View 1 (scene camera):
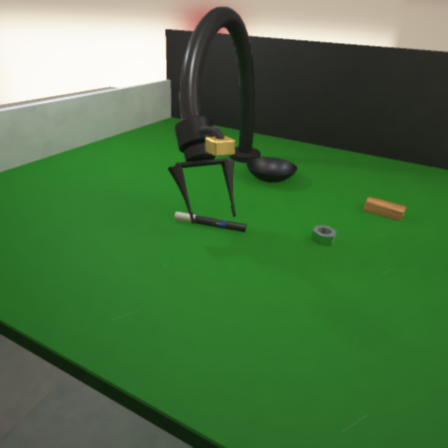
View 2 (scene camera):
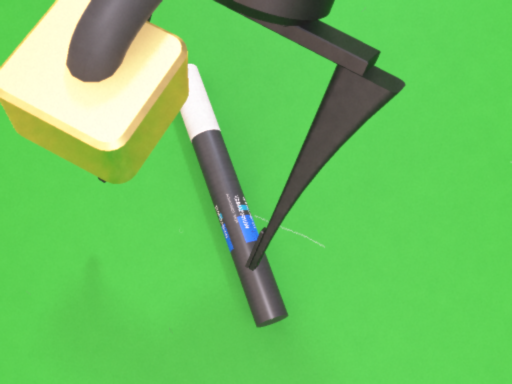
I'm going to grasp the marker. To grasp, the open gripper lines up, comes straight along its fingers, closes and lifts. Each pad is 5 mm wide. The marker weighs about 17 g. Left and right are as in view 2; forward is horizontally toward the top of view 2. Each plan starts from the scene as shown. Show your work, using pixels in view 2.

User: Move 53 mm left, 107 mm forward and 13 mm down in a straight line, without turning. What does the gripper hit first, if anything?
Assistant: Path of the gripper's tip: (175, 222) to (86, 37)
Height above the table: 30 mm to 17 mm
Nothing is in the way.
Answer: Nothing

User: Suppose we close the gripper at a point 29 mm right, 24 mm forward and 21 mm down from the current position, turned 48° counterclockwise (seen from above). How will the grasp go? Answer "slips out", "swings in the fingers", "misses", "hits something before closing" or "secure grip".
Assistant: Open fingertips: (165, 210) and (313, 169)
Their height above the table: 8 mm
Way in: clear.
The fingers overlap it by 12 mm from their tips.
Width at the pads: 15 mm
Once gripped, the pads press on it about 5° from head-on.
Weight: about 17 g
Center of mass: (224, 188)
The pads can hold that.
Answer: secure grip

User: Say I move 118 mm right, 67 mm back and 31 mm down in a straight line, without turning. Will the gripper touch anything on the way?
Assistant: Path of the gripper's tip: (175, 222) to (429, 377)
Height above the table: 30 mm to -1 mm
After 71 mm, a finger hits the marker at (238, 258).
Answer: Yes.

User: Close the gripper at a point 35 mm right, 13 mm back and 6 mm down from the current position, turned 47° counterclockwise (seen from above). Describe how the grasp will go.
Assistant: Open fingertips: (170, 274) and (331, 230)
Their height above the table: 24 mm
Way in: clear.
Between the pads: nothing. They close 8 mm short of it.
Answer: The fingers miss it, and close on air.

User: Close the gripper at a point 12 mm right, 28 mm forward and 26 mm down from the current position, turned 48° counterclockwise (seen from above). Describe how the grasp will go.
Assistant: Open fingertips: (133, 205) and (279, 165)
Their height above the table: 4 mm
Way in: clear.
The fingers overlap it by 18 mm from their tips.
Width at the pads: 15 mm
Once gripped, the pads press on it about 10° from head-on.
Weight: about 17 g
Center of mass: (224, 188)
The pads can hold that.
Answer: It's held firmly, and lifts cleanly.

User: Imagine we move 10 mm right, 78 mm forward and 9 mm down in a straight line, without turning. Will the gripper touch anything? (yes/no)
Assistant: Path of the gripper's tip: (175, 222) to (203, 81)
Height above the table: 30 mm to 21 mm
Nothing is in the way.
Answer: no

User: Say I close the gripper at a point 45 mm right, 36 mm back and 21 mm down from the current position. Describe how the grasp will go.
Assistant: Open fingertips: (205, 266) and (346, 351)
Their height above the table: 9 mm
Way in: clear.
The fingers overlap it by 11 mm from their tips.
They meet a corner or a slope.
That's too steep for friction to hold.
Answer: It slips out of the fingers as they lift.

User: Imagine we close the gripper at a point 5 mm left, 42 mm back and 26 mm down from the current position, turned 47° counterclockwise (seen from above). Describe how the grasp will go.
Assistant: Open fingertips: (89, 345) and (247, 302)
Their height above the table: 4 mm
Way in: a finger hits the marker at (247, 271).
Answer: A finger hits the marker on the way in.
